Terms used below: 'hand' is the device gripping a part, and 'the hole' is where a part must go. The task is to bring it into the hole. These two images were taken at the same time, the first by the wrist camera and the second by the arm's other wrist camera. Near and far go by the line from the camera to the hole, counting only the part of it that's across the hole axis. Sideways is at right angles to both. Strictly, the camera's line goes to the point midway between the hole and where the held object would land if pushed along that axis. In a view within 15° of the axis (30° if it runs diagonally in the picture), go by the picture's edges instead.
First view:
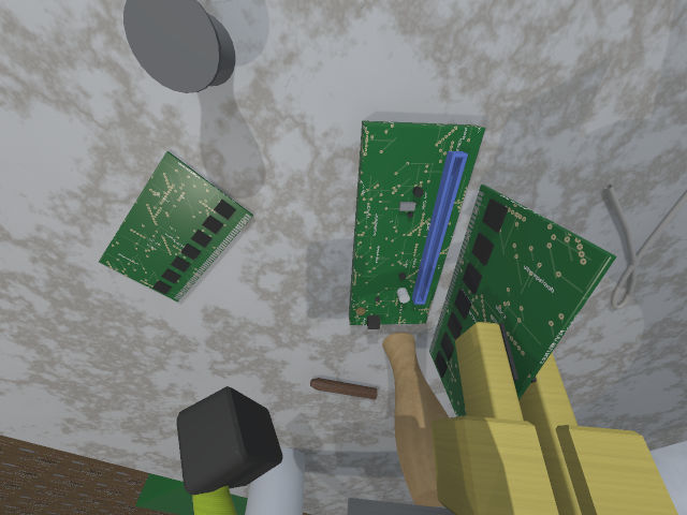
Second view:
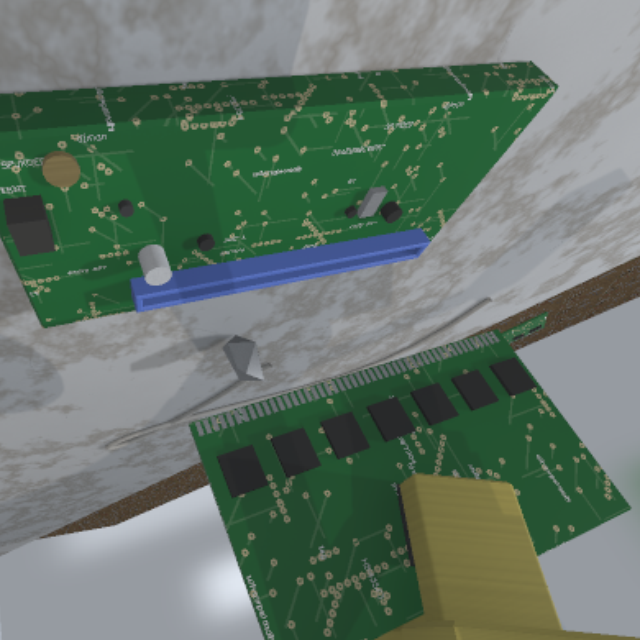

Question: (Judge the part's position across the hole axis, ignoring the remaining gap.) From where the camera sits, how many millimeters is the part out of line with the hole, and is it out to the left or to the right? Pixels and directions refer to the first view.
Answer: 5.9 mm, to the left
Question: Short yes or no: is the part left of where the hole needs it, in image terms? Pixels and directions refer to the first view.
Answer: Yes
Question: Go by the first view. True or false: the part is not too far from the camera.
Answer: True
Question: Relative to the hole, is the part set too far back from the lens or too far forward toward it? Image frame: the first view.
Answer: Too far forward toward the lens, 4.7 mm.
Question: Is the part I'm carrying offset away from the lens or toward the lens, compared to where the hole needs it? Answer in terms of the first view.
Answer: It's offset toward the lens.
